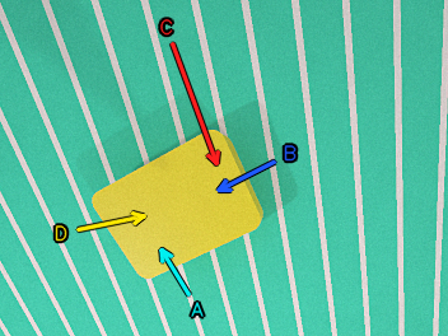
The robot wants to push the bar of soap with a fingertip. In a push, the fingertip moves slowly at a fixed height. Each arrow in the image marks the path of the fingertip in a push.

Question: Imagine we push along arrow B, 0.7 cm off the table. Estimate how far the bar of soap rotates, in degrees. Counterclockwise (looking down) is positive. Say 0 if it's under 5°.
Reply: 0
